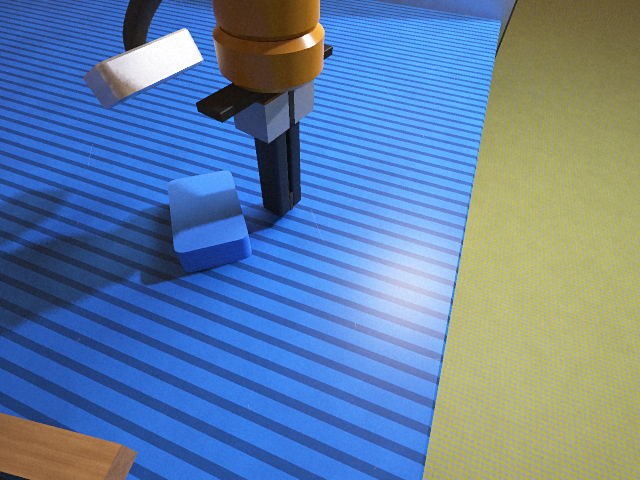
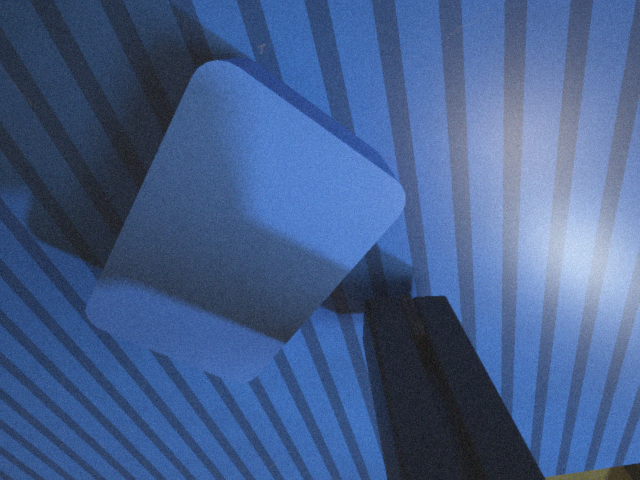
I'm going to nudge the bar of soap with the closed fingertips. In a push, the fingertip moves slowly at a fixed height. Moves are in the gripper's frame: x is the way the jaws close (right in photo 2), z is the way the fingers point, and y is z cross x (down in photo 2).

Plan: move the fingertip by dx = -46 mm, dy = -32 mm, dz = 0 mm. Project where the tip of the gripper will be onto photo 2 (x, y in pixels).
(259, 242)

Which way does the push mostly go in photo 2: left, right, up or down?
left

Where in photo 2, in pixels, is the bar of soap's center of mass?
(240, 240)

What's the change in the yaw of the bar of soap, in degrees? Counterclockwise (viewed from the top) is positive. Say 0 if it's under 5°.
0
